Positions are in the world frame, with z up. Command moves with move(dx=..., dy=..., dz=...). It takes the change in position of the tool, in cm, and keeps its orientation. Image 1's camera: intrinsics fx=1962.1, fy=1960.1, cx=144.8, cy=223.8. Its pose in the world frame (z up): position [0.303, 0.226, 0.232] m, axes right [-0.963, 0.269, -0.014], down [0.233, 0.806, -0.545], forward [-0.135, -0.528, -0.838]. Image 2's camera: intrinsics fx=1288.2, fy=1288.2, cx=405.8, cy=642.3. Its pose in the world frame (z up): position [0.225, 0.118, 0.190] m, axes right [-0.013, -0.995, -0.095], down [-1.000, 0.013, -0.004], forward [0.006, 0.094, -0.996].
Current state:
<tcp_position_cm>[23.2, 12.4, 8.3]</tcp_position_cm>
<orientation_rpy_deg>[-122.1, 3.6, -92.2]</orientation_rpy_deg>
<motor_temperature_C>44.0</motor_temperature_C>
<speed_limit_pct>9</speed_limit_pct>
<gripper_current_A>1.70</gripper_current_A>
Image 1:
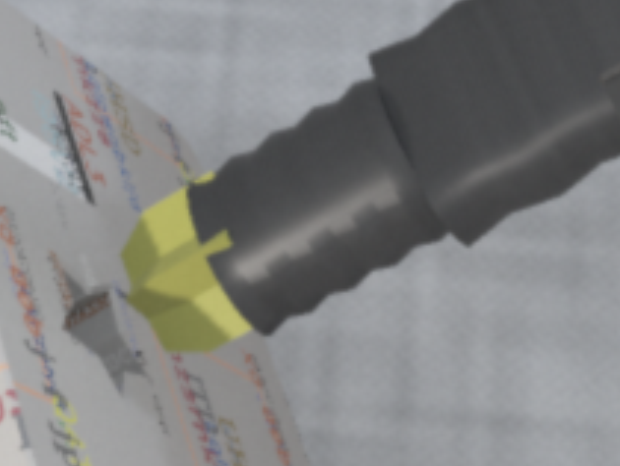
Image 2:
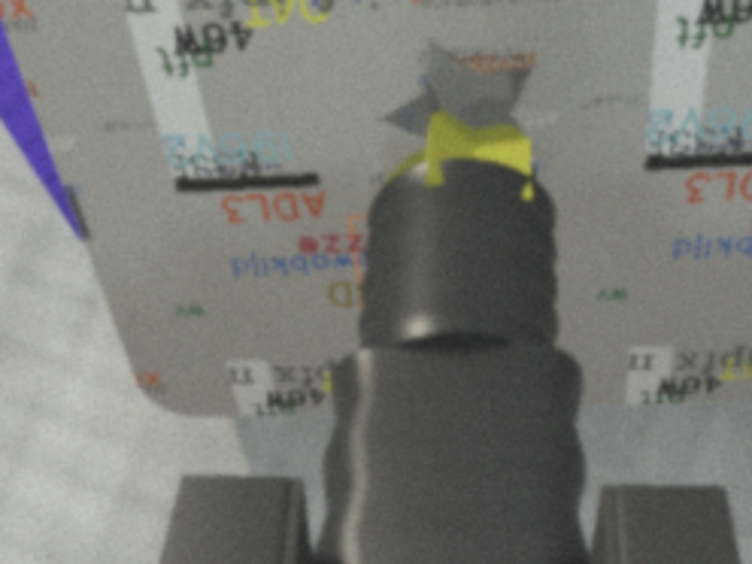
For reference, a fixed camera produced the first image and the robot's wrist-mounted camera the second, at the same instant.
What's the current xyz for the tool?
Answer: [23.2, 12.4, 8.3]
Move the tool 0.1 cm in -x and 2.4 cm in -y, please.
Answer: move(dx=-0.1, dy=-2.4, dz=0.0)
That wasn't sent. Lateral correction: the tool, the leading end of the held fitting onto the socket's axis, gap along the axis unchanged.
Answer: move(dx=0.0, dy=0.0, dz=0.0)
